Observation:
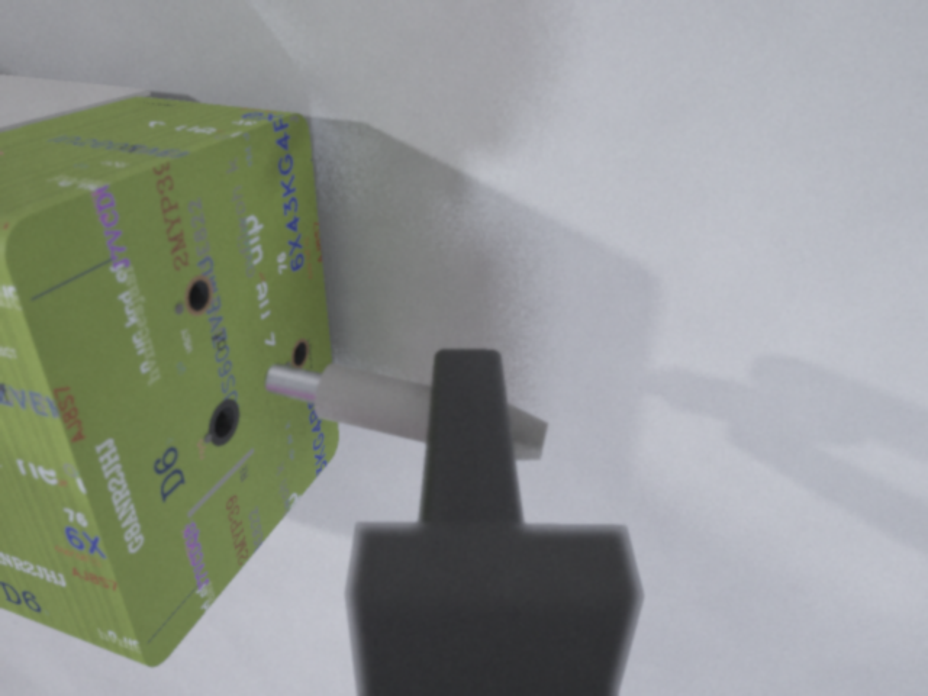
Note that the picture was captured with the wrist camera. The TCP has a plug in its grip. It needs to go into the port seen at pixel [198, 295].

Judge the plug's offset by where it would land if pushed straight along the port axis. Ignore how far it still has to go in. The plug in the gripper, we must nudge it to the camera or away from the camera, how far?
Away from the camera, 2.9 mm.
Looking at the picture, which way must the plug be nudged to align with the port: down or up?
Up
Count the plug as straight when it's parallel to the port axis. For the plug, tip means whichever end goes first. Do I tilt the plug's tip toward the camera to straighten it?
No.
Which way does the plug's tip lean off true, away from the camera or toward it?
Toward
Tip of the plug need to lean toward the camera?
No
